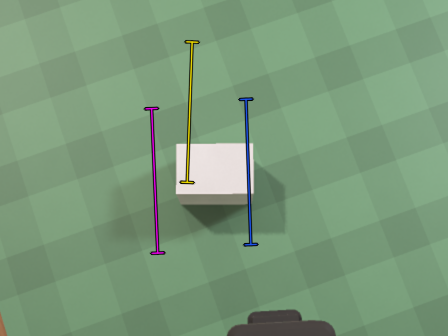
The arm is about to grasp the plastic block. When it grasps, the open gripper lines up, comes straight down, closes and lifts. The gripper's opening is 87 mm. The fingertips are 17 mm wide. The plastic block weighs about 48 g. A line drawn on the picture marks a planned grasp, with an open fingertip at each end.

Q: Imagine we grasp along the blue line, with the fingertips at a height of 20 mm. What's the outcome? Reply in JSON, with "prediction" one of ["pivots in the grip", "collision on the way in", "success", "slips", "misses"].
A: {"prediction": "success"}
